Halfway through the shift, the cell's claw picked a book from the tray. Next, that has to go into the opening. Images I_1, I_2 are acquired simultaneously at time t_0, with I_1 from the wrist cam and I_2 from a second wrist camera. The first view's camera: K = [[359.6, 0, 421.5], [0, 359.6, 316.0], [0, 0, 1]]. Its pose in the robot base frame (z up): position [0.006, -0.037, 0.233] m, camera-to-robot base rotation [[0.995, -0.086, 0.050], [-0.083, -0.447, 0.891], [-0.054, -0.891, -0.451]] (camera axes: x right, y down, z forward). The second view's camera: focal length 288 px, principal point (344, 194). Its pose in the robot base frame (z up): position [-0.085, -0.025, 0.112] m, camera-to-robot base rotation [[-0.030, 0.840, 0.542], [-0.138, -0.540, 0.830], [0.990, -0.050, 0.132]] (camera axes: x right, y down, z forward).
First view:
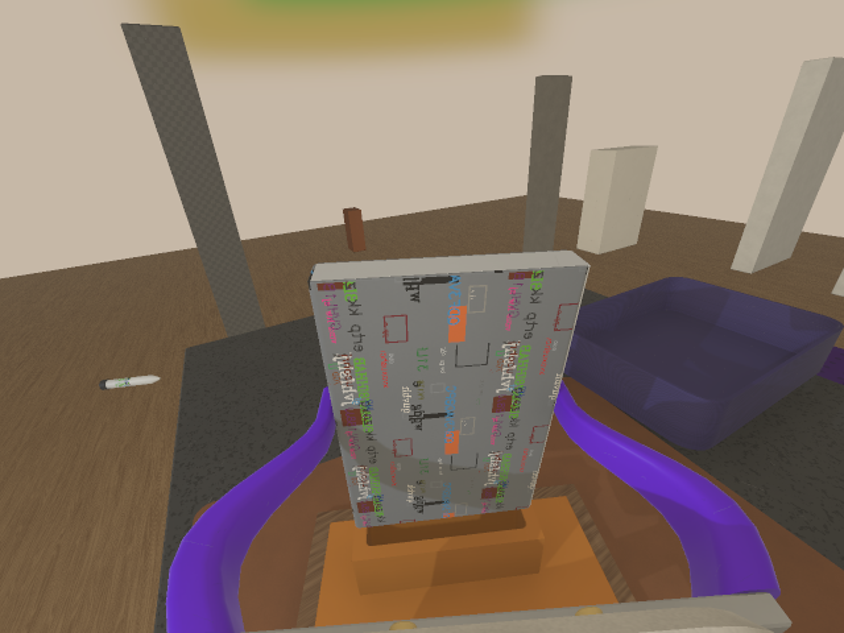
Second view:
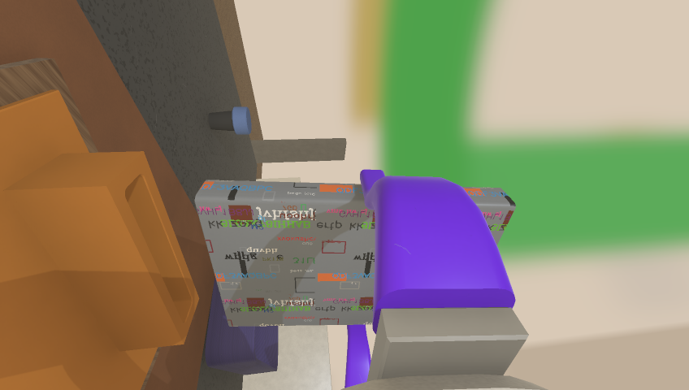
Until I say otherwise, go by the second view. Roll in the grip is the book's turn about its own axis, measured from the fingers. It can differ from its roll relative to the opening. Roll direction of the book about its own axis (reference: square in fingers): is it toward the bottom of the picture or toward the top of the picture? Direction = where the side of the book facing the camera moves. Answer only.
down
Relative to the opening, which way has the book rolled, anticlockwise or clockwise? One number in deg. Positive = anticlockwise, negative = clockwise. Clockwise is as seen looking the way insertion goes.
+1.3
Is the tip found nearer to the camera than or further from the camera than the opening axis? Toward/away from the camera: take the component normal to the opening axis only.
nearer
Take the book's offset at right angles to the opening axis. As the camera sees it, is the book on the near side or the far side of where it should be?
the near side
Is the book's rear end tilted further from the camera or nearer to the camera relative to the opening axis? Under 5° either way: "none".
none
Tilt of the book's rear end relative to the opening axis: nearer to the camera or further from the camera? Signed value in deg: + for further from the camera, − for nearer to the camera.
-2.0
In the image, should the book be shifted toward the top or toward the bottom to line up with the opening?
Toward the top
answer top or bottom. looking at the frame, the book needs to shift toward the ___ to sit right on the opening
top
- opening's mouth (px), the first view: (445, 522)
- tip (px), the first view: (442, 503)
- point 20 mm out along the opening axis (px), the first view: (444, 498)
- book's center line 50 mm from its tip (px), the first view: (444, 434)
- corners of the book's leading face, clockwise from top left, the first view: (356, 499), (520, 481), (530, 508), (355, 529)
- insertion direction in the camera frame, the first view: [0.05, 0.89, 0.45]
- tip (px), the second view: (219, 262)
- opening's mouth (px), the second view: (165, 257)
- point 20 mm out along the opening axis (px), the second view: (208, 254)
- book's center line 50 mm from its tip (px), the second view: (324, 263)
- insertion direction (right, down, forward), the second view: [-0.99, 0.05, -0.13]
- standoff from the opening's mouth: 27.1 mm
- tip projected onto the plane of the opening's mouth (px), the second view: (157, 267)
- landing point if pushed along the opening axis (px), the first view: (443, 537)
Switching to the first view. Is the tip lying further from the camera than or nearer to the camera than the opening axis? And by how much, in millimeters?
nearer, 8.3 mm
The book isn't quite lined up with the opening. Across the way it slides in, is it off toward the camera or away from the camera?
toward
